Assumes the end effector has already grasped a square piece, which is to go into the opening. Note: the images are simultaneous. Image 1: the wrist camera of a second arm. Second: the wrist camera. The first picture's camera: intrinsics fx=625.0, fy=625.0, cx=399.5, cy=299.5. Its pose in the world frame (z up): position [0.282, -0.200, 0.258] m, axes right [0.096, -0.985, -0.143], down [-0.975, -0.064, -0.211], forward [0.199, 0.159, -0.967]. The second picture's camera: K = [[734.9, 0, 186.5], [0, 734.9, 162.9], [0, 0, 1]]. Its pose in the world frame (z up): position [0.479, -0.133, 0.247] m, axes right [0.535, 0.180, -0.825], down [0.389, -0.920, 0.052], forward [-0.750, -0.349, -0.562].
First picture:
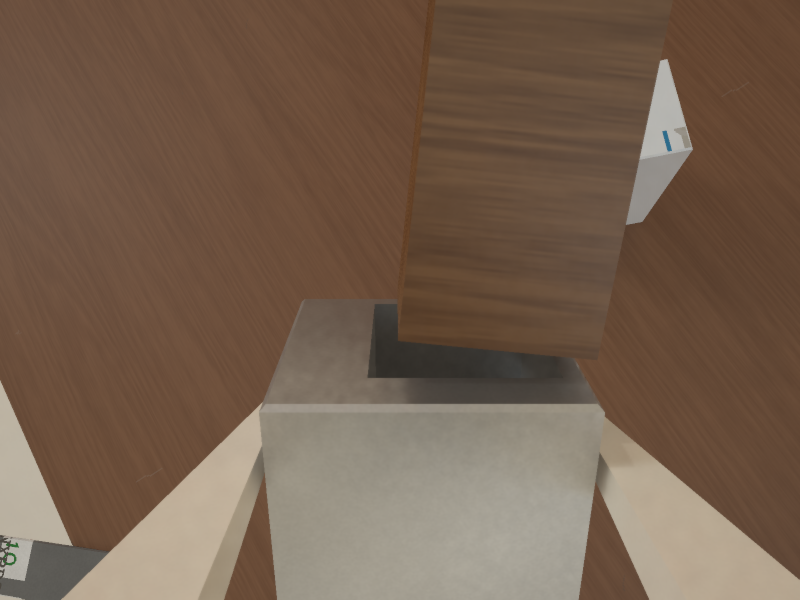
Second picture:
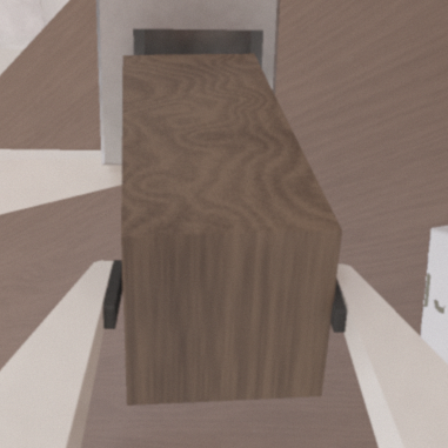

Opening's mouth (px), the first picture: (457, 336)
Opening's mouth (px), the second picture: (197, 92)
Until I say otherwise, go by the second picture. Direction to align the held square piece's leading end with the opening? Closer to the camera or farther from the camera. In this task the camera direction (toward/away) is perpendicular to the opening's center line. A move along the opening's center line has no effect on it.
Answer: Closer
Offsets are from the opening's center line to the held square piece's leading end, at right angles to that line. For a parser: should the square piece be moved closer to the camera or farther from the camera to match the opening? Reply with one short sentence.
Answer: It should be moved closer to the camera.
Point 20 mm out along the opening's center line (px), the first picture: (460, 252)
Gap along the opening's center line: 5.6 mm
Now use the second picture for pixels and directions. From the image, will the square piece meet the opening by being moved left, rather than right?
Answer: No
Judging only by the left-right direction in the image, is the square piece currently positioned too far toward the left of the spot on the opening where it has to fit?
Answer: Yes
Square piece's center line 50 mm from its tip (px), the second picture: (203, 195)
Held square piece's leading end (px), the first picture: (484, 318)
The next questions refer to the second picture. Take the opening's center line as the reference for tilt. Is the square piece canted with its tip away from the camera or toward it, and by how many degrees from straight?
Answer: Tip toward the camera, 6°
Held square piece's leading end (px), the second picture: (188, 115)
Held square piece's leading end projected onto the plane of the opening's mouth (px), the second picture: (188, 110)
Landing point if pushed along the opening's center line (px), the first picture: (483, 341)
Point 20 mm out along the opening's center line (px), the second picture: (197, 111)
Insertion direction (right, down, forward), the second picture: [0.01, -0.35, 0.94]
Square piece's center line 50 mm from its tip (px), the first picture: (520, 79)
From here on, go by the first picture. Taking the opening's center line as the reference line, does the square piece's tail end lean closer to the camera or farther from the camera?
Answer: Farther
